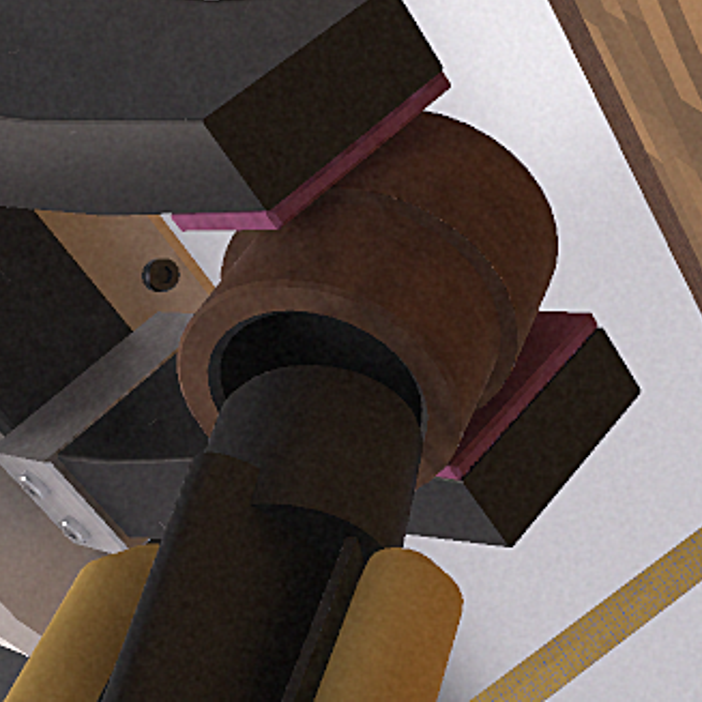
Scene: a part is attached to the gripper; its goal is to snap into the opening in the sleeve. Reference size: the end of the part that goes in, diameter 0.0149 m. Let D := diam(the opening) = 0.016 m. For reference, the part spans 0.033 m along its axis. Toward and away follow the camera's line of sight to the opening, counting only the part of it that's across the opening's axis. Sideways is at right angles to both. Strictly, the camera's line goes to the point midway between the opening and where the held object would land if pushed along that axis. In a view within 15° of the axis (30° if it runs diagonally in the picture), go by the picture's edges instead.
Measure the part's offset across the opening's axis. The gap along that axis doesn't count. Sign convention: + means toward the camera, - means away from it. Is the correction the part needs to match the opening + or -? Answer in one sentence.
The correction is -.
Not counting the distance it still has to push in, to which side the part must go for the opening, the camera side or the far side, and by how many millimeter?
To the far side, 1.0 mm.
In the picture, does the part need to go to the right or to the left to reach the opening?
It needs to go to the left.
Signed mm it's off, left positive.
-1.5 mm
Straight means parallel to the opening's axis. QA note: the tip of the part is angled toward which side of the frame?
Left
